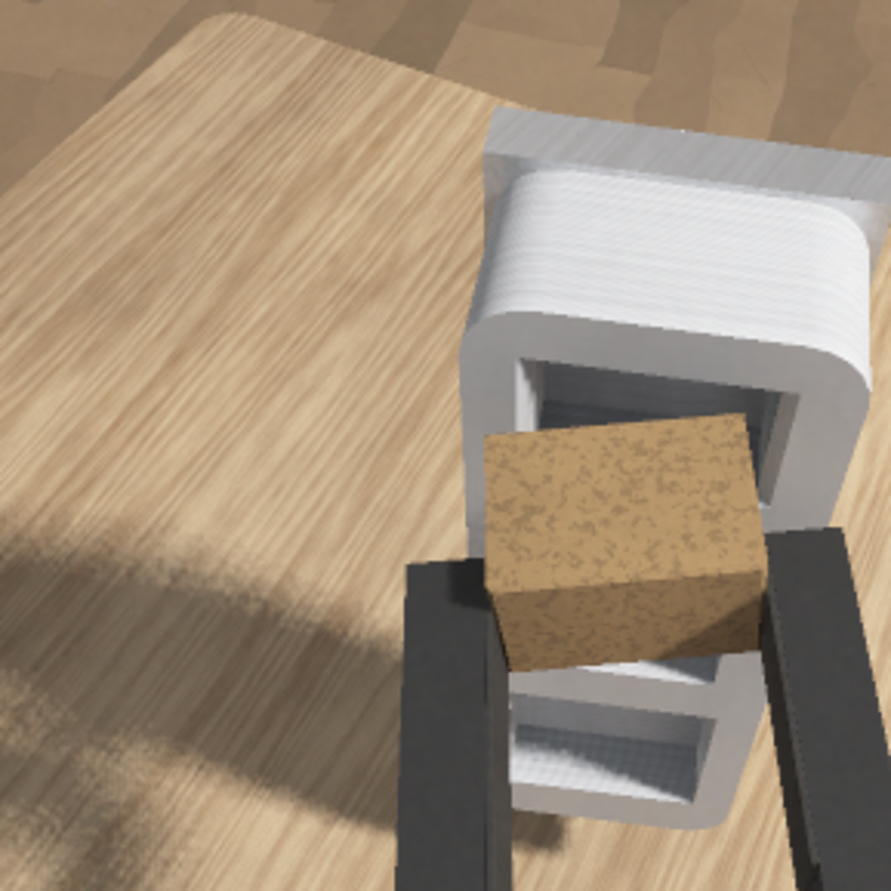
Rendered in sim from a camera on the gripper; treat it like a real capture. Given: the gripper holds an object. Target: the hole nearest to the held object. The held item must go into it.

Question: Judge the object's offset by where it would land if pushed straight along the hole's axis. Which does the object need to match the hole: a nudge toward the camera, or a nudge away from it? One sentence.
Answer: It needs a nudge away from the camera.
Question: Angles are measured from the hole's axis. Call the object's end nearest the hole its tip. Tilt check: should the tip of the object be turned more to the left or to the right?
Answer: right
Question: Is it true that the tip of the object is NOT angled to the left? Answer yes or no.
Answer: no
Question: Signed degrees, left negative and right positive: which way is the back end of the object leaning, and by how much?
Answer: +10°
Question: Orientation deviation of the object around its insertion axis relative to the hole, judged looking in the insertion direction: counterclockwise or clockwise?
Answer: counterclockwise
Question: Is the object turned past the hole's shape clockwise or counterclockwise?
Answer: counterclockwise
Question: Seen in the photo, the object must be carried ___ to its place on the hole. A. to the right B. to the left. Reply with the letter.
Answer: A
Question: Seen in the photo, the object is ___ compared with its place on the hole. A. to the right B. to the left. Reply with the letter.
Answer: B
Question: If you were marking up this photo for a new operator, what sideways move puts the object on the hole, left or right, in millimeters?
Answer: Right, 3.3 mm
